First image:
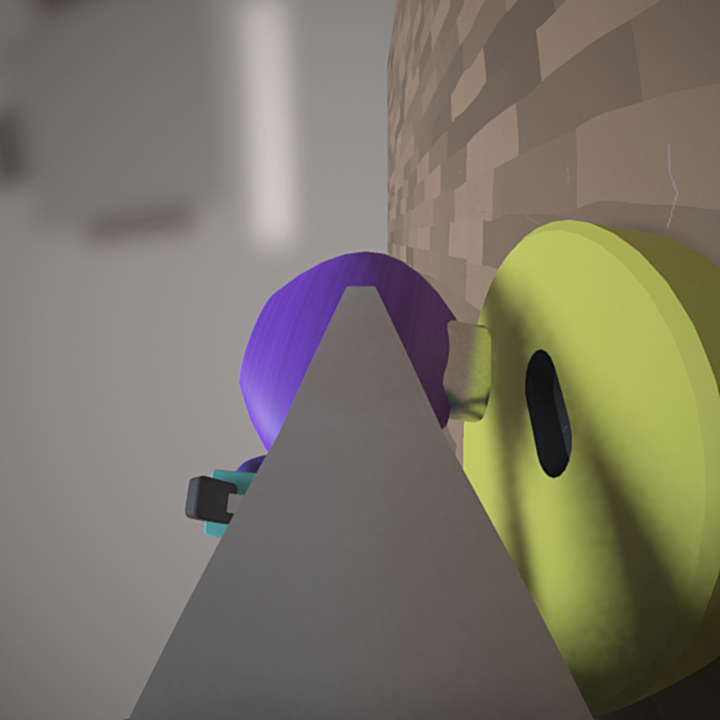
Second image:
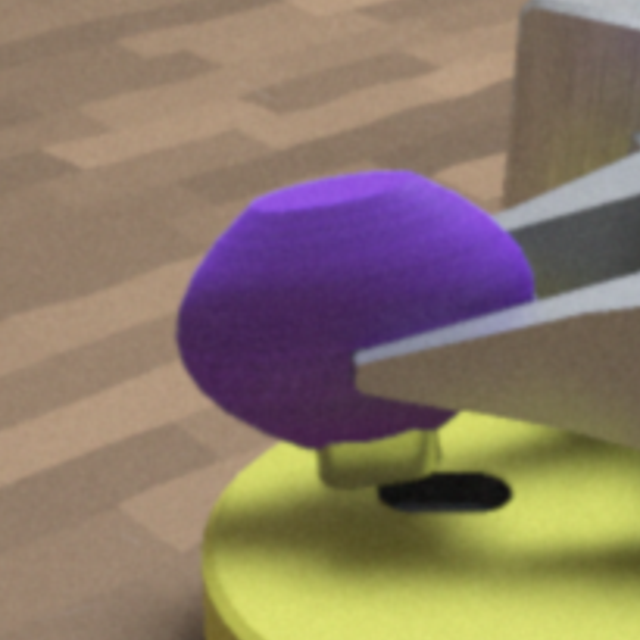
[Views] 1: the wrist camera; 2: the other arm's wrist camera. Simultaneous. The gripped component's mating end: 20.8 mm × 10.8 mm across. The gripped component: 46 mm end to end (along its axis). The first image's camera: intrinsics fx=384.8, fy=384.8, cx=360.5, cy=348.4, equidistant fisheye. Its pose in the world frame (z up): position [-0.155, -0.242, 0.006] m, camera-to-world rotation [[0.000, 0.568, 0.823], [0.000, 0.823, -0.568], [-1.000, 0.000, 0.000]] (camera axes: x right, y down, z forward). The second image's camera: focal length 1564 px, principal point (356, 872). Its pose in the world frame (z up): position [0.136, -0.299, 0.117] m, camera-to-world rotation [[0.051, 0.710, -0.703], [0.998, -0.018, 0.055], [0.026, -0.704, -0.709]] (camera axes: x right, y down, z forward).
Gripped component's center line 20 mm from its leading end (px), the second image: (360, 356)
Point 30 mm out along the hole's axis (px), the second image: (457, 325)
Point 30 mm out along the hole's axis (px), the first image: (375, 417)
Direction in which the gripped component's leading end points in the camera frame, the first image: [0.98, 0.15, -0.11]
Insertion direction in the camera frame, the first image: [1.00, 0.00, 0.00]
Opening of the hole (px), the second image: (444, 491)
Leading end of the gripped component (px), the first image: (483, 373)
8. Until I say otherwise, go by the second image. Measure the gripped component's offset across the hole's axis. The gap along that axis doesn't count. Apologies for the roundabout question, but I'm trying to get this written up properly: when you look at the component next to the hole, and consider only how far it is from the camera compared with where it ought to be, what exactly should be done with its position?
Move it farther from the camera
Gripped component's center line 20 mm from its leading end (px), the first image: (384, 357)
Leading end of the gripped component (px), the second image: (380, 468)
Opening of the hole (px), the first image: (546, 412)
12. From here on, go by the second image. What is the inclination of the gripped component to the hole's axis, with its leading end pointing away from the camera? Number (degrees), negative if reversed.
1.2
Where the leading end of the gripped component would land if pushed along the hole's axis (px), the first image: (521, 372)
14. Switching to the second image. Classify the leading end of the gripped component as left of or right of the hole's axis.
Left
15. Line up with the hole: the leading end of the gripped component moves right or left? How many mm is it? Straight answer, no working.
11.0 mm right
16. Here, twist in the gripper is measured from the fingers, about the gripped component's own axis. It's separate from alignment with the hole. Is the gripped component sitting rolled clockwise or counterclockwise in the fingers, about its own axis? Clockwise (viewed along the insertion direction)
Clockwise
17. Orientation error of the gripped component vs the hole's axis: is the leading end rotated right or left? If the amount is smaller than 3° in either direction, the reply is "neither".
Right
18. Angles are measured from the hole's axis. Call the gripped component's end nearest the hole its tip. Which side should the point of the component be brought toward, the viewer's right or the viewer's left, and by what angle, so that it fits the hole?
The viewer's left, 10.8°
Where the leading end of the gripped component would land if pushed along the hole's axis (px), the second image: (378, 511)
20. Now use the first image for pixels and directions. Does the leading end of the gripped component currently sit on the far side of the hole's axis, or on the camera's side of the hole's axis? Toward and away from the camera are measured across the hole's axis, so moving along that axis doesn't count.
Far side
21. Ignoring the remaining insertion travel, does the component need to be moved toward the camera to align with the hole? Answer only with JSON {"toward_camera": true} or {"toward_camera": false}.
{"toward_camera": true}
